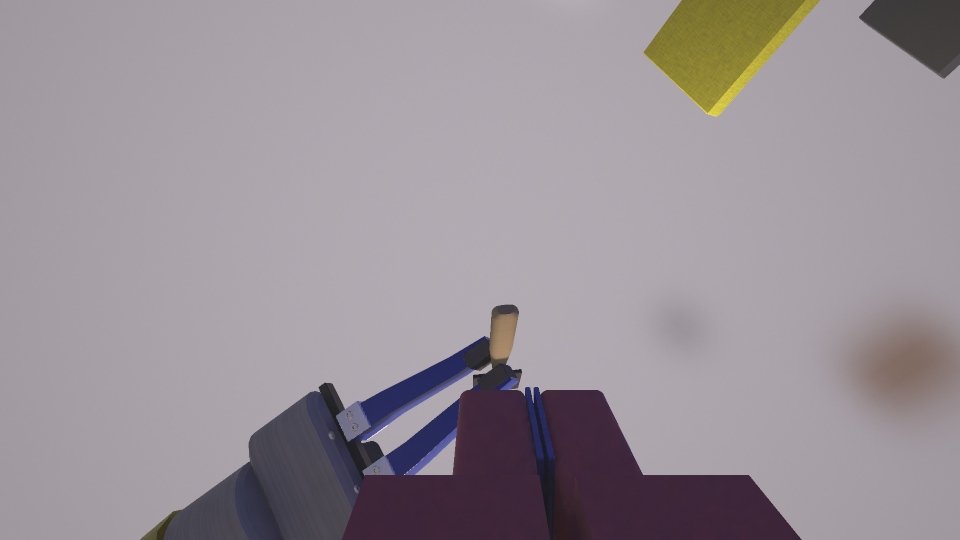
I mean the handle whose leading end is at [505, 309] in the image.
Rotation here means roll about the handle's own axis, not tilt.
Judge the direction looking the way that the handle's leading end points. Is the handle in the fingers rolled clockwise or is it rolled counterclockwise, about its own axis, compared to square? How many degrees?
23 degrees counterclockwise
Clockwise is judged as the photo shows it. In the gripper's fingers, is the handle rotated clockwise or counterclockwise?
clockwise
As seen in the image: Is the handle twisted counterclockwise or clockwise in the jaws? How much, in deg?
23 degrees clockwise
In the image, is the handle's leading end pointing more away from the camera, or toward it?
toward
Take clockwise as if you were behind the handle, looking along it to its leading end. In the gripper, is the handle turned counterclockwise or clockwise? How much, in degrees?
23 degrees counterclockwise
